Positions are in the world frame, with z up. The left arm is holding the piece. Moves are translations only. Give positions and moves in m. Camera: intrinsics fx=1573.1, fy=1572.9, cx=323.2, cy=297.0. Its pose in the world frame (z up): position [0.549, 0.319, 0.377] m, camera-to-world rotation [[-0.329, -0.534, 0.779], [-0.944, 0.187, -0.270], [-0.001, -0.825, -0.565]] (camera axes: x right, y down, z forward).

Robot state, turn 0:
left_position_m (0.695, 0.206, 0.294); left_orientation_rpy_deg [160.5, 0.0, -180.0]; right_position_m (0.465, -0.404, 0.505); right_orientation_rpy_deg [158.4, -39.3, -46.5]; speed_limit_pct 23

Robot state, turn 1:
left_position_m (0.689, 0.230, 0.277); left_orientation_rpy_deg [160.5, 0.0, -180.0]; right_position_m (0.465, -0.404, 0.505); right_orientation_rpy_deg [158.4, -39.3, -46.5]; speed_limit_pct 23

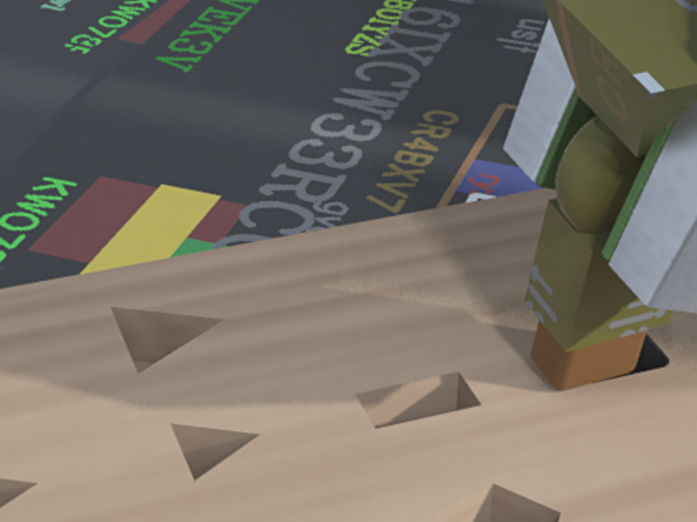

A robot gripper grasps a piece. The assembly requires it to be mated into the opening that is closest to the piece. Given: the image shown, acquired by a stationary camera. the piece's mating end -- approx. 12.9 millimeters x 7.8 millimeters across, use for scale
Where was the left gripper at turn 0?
(0.695, 0.206, 0.294)
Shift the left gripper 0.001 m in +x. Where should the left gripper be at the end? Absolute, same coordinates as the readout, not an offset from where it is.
(0.690, 0.230, 0.277)
